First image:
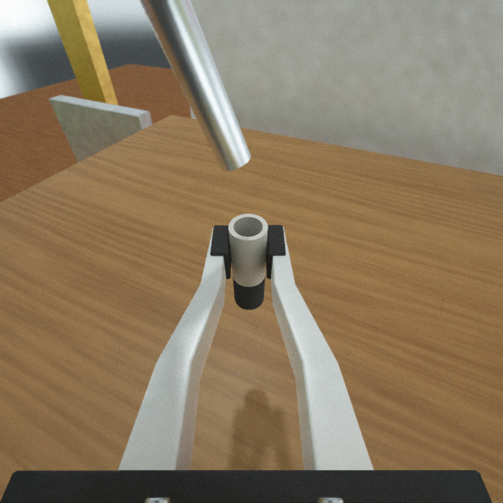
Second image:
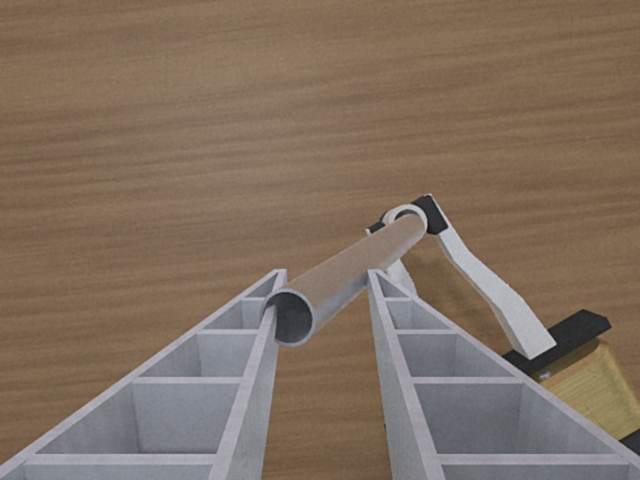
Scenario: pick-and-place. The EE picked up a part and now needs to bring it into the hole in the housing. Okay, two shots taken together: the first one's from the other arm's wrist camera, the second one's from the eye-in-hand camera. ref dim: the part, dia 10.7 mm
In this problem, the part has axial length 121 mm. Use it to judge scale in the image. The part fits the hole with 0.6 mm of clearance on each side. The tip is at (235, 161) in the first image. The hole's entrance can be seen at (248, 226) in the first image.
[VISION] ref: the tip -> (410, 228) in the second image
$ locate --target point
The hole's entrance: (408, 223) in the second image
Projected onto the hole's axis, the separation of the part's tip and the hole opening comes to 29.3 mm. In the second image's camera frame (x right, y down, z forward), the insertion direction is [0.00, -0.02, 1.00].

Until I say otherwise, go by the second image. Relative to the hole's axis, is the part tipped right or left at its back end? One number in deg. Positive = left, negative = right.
18
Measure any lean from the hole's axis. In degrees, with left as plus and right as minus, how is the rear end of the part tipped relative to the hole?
+18°
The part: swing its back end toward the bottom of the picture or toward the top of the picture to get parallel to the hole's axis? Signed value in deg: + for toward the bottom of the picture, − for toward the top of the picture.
-8
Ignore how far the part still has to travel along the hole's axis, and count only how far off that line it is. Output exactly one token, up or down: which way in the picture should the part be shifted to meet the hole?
up
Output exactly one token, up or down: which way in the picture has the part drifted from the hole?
down
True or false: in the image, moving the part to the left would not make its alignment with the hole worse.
False
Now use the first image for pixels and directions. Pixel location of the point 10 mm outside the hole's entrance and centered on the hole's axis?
(247, 207)
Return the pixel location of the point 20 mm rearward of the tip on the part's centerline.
(207, 98)
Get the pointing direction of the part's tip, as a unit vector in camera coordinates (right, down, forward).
[0.34, 0.66, 0.66]
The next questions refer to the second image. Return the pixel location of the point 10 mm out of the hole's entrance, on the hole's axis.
(411, 222)
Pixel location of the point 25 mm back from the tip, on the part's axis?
(396, 238)
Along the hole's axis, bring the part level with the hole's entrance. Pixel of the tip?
(400, 229)
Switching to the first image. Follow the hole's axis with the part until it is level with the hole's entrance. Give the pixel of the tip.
(238, 227)
